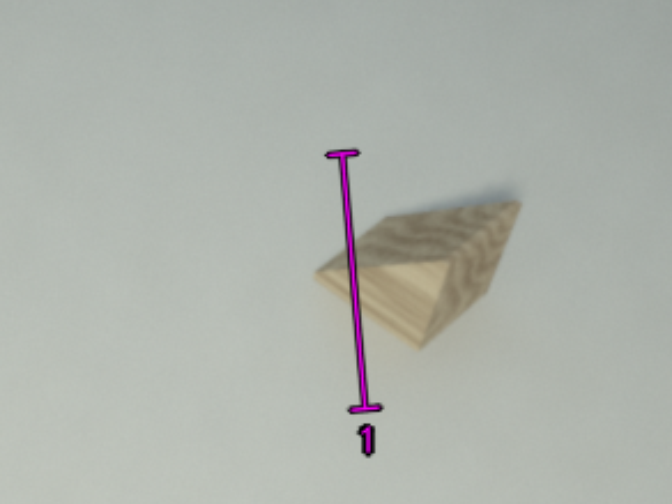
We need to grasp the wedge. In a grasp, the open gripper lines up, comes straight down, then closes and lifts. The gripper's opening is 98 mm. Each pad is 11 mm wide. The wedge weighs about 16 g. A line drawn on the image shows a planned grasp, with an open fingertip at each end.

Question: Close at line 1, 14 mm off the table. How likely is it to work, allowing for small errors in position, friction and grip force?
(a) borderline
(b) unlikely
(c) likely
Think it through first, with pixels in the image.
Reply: Open fingertips: (365, 408) and (342, 154)
Way in: clear.
The fingers overlap it by 6 mm from their tips.
They meet a corner or a slope.
That's too steep for friction to hold.
Answer: b
